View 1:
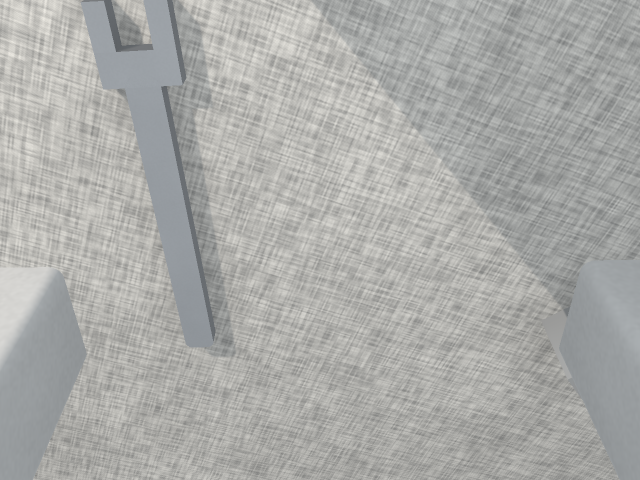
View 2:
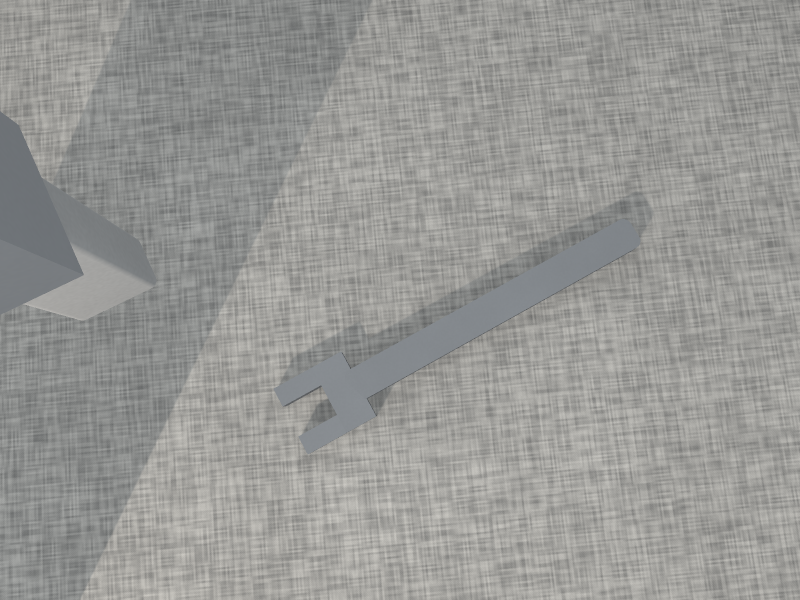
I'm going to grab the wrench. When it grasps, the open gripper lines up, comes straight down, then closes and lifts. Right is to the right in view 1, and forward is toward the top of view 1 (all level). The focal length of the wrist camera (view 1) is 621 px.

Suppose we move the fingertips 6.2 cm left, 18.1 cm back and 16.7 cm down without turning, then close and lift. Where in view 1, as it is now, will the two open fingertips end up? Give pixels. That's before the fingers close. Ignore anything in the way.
[135, 370] and [263, 368]

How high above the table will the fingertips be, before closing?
0.7 cm

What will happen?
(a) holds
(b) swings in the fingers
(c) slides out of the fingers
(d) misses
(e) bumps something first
d

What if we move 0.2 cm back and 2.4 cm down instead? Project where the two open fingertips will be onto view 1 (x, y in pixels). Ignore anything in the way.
[125, 231] and [516, 226]

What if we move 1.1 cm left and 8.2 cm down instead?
[138, 96] and [410, 93]
